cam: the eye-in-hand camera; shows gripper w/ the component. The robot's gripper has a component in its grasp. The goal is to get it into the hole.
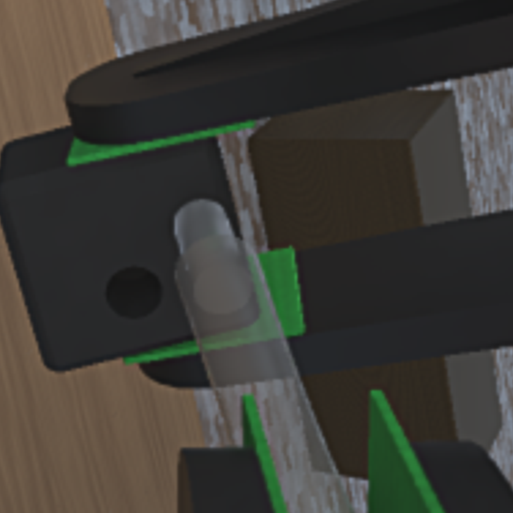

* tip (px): (200,222)
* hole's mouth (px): (134,292)
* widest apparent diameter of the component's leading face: 54 px
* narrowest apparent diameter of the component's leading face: 47 px
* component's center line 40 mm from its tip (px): (290,484)
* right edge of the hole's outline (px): (161,287)
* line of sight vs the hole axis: 25°
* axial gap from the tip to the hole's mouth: 2.2 mm
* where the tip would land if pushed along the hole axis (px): (197,214)
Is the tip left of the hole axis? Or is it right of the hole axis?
right
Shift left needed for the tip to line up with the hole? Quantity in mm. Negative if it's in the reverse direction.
8.5
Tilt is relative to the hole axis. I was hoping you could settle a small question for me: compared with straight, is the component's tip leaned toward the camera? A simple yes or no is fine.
Yes
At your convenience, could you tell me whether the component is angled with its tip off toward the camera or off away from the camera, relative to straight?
Toward
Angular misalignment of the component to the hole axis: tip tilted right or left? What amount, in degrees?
left, 2°
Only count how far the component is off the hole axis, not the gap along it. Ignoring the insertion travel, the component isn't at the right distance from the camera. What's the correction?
Move it farther from the camera.
